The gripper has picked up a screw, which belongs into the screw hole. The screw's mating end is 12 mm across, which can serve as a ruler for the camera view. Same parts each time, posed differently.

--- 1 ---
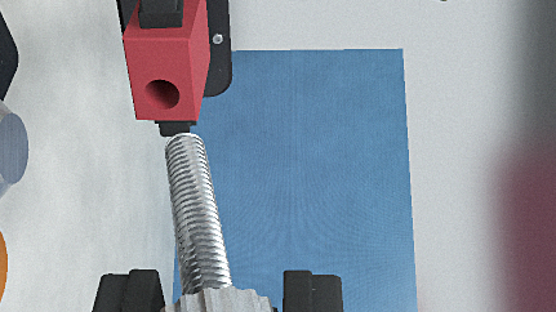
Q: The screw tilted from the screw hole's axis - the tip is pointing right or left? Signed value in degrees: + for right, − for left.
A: -13

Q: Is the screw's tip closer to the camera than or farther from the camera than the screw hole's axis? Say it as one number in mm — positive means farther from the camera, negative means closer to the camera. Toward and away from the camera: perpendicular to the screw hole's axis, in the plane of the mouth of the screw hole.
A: -16

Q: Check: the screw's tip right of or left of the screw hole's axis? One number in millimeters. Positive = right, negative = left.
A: 11

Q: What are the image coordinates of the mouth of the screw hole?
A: [161, 94]

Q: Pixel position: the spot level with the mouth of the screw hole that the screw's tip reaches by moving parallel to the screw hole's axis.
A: [201, 67]

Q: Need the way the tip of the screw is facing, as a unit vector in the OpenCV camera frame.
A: [-0.23, -0.61, 0.76]

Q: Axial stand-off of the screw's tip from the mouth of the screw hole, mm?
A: 46 mm

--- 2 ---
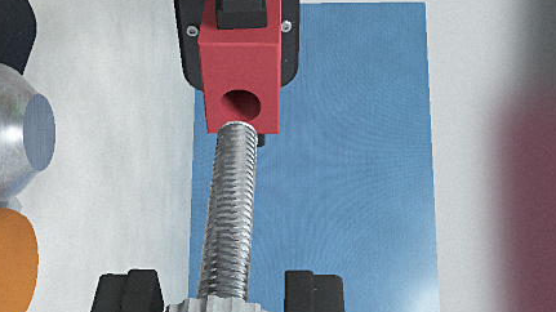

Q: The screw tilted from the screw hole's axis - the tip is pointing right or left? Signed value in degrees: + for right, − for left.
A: 0

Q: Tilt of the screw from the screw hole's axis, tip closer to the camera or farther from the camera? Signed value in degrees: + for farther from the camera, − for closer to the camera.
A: 0

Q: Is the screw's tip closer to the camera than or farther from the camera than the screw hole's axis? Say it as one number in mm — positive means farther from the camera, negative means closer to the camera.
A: 0

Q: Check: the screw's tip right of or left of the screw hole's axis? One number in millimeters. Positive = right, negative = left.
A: 0

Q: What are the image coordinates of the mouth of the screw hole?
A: [240, 106]

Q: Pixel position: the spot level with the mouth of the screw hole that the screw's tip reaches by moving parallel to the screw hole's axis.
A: [240, 106]

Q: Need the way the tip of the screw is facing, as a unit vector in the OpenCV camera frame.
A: [0.00, -0.68, 0.73]

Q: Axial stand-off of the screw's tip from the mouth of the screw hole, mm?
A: 13 mm

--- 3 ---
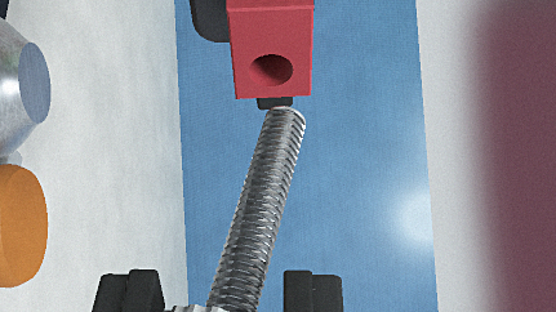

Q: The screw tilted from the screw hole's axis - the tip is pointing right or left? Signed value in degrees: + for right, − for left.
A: 15

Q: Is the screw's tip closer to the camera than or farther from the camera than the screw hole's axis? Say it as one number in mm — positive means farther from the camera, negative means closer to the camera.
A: 5

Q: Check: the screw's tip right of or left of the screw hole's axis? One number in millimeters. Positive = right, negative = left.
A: 3

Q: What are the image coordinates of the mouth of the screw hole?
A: [270, 70]

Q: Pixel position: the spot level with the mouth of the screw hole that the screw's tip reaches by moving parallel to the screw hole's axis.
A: [283, 81]

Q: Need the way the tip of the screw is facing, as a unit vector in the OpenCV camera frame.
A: [0.20, -0.76, 0.61]

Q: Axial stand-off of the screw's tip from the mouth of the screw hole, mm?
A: 15 mm

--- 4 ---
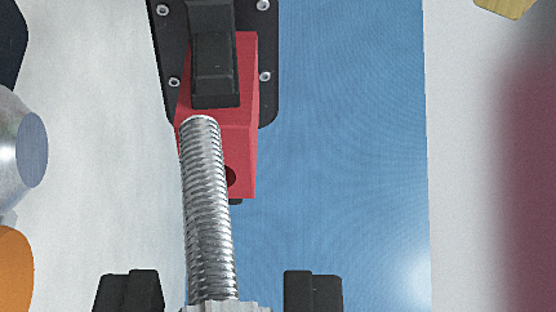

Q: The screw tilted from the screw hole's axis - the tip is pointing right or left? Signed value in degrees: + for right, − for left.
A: -9

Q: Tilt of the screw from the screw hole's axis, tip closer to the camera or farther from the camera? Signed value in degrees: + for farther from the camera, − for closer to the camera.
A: 2

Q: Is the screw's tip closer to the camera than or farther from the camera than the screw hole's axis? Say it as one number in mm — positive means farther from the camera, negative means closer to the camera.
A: -26

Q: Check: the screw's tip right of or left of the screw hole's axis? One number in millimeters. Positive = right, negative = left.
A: -7

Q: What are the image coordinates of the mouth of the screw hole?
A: [216, 176]

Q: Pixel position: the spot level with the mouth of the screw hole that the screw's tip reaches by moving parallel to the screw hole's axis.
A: [200, 117]

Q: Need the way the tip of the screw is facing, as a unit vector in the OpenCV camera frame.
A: [-0.16, -0.72, 0.68]

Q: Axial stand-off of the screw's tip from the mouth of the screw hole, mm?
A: 5 mm
